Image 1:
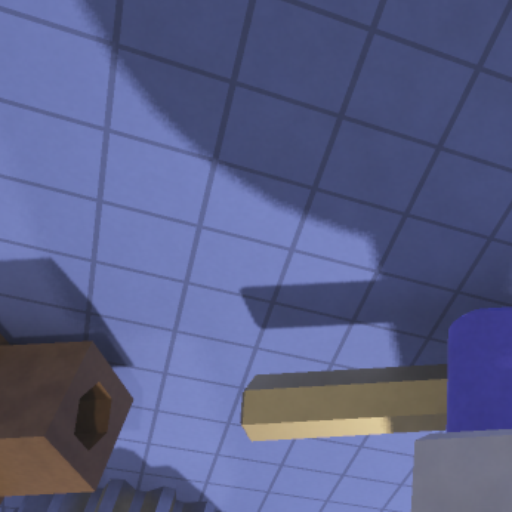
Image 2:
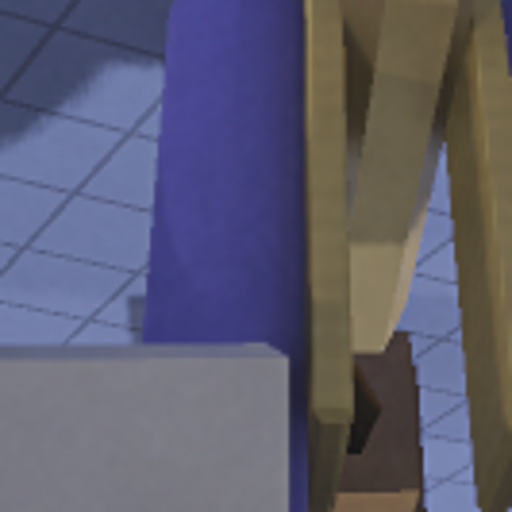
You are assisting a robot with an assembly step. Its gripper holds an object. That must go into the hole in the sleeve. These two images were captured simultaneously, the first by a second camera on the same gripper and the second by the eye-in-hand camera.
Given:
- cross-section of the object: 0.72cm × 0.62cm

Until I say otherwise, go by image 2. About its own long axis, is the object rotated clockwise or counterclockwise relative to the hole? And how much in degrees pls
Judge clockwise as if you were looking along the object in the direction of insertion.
0.0 deg

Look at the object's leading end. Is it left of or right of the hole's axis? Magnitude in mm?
Right, 0.1 mm

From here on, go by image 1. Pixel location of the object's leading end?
(249,407)

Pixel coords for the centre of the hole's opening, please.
(93,415)

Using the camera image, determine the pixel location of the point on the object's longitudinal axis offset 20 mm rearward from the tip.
(423,397)

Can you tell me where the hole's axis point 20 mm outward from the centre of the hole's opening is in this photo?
(267,406)

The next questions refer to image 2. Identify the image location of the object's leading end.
(354,308)

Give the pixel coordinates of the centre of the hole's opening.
(335,408)

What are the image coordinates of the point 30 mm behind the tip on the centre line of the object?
(396,71)

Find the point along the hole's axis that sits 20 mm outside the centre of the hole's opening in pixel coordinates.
(355,294)

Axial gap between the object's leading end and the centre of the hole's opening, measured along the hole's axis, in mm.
17.9 mm

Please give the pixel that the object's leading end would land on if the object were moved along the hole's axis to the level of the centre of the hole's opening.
(336,408)

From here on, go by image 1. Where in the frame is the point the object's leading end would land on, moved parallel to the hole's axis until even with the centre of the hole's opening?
(94,416)
